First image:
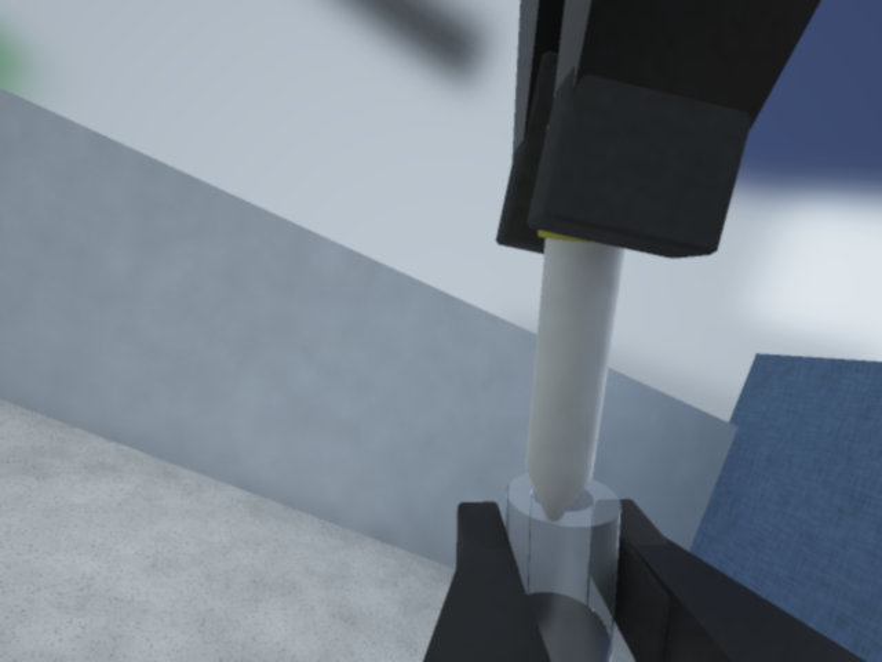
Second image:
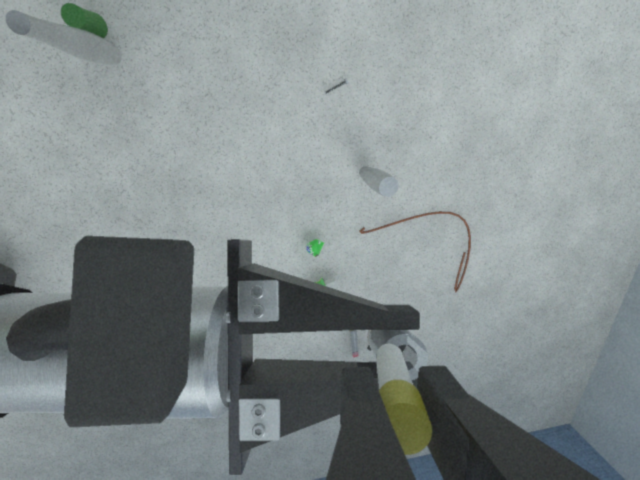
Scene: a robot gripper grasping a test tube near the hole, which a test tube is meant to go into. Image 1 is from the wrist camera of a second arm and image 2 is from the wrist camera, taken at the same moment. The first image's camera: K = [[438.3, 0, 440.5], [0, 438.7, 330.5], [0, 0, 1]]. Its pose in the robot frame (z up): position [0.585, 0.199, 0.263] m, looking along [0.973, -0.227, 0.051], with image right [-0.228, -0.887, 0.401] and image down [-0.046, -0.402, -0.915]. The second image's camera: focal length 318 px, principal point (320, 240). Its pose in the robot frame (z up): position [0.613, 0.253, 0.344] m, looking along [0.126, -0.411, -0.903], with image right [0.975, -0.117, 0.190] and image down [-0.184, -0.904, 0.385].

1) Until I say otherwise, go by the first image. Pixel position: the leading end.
(552, 515)
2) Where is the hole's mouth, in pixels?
(561, 495)
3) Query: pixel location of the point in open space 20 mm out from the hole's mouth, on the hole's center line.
(566, 387)
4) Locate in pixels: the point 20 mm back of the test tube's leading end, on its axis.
(565, 406)
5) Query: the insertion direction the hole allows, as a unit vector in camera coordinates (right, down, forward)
[0.00, 0.99, 0.13]
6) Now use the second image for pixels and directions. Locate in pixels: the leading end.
(387, 349)
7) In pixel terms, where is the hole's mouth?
(404, 357)
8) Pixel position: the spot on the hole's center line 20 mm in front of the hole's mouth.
(421, 377)
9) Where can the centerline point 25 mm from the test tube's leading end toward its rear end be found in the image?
(392, 372)
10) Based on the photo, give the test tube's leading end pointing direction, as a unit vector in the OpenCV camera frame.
[0.14, 0.02, 0.99]
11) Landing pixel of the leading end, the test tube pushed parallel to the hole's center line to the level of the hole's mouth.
(387, 348)
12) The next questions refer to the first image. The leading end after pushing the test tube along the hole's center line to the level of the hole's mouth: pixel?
(552, 518)
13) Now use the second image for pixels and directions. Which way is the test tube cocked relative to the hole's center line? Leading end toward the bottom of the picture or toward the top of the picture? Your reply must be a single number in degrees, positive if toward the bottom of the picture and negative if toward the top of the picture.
-0.4
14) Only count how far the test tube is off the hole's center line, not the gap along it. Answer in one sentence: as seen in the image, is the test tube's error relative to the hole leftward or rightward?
Its error is leftward.
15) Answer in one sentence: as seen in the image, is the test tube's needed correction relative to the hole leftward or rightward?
Its needed correction is rightward.
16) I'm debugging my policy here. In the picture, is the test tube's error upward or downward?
Upward
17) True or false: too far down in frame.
False
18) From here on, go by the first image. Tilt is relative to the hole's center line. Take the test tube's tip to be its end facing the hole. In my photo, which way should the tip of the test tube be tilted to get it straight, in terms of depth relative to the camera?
Toward the camera
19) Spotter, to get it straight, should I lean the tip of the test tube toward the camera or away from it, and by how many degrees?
Toward the camera, 9.6°
